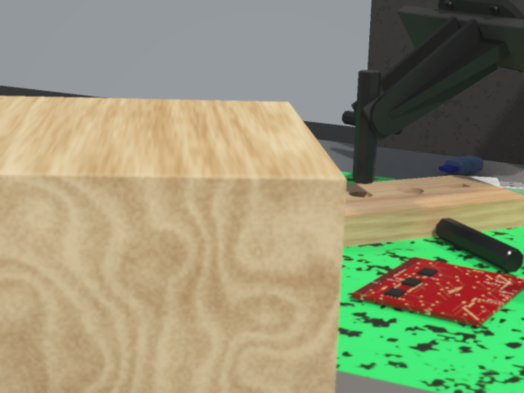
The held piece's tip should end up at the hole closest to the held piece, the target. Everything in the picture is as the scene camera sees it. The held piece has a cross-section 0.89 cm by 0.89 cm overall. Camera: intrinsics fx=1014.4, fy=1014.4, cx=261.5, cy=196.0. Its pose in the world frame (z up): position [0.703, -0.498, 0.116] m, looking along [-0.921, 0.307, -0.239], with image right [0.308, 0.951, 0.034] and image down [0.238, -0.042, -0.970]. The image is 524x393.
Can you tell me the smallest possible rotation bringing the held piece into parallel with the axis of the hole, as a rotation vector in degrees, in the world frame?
[0, 0, 0]
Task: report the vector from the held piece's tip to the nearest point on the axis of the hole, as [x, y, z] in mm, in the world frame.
[-1.8, -0.1, 0.0]
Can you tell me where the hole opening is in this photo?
(360, 194)
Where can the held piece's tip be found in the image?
(363, 181)
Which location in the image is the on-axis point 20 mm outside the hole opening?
(363, 149)
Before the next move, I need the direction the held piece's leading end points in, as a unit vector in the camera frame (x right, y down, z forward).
[-0.03, 0.97, 0.24]
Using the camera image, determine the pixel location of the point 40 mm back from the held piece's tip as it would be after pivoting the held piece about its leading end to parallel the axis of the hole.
(368, 89)
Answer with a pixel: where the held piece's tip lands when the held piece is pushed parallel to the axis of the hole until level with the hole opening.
(362, 195)
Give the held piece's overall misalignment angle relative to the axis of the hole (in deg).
0 deg
